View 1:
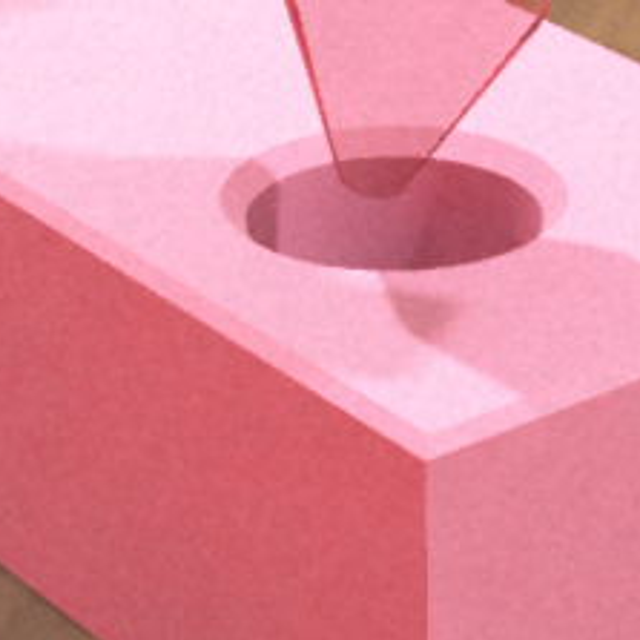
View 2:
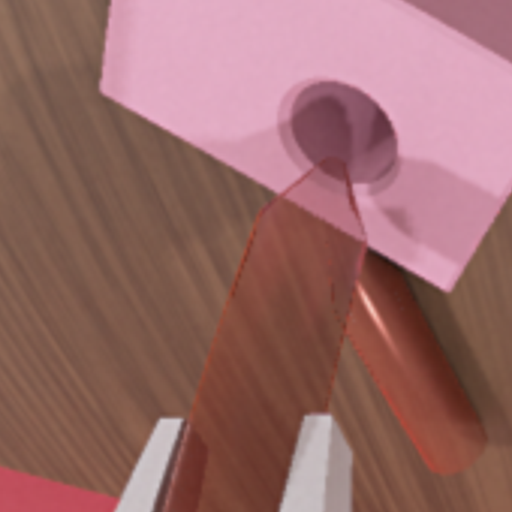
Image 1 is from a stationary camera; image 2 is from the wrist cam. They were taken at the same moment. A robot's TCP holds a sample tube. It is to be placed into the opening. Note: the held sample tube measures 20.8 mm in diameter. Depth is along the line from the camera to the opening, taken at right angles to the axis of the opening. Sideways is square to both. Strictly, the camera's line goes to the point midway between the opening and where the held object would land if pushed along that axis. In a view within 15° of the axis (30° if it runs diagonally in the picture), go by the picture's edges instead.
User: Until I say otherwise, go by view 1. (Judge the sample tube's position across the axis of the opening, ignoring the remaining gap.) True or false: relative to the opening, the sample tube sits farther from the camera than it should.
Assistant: False

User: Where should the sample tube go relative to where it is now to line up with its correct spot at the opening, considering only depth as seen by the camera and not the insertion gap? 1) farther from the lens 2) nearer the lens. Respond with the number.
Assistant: 1
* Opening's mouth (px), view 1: (394, 195)
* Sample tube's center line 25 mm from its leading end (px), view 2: (302, 262)
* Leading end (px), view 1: (371, 178)
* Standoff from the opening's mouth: 3.2 mm
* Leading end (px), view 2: (333, 167)
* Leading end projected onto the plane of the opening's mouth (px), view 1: (372, 216)
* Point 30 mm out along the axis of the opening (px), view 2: (254, 236)

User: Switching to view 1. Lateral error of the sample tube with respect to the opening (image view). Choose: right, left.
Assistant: Left

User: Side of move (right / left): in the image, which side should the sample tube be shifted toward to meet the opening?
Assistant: Right

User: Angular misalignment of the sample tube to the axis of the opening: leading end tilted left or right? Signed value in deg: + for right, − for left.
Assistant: -10.3

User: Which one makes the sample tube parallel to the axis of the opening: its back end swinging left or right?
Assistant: Left

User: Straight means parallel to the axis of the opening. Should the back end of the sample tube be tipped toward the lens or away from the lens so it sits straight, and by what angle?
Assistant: Away from the lens, 12.4°

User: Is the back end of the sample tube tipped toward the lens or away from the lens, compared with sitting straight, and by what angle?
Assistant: Toward the lens, 12.4°
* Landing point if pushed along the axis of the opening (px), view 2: (341, 157)
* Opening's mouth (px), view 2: (337, 139)
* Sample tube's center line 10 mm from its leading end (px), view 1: (392, 71)

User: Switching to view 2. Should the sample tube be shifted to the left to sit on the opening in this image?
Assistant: Yes

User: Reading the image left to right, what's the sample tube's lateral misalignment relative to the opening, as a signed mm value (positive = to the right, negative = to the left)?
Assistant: +3.0 mm
